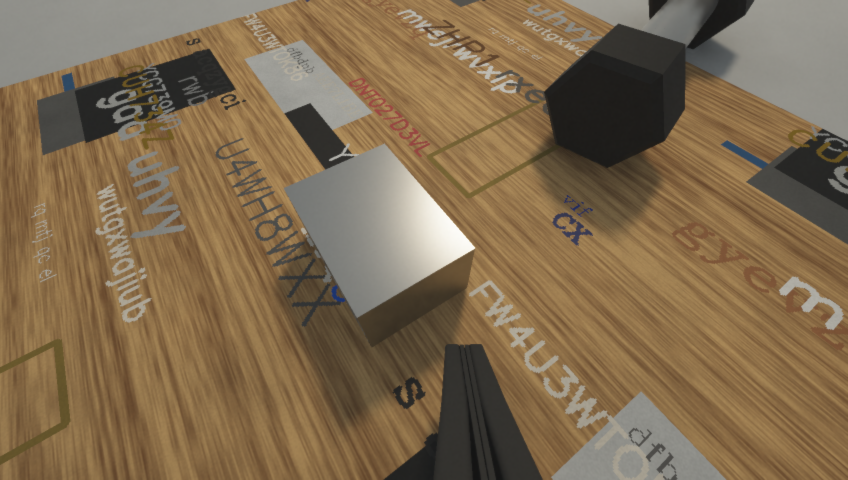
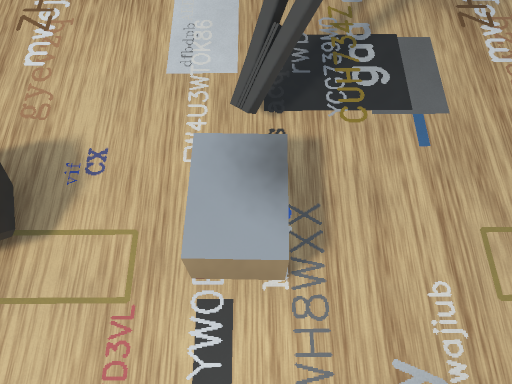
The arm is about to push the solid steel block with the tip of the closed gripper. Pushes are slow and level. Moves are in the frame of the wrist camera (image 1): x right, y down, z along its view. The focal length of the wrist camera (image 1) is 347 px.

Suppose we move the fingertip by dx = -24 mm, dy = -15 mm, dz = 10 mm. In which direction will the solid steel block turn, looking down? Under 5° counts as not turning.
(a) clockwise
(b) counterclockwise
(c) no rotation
a
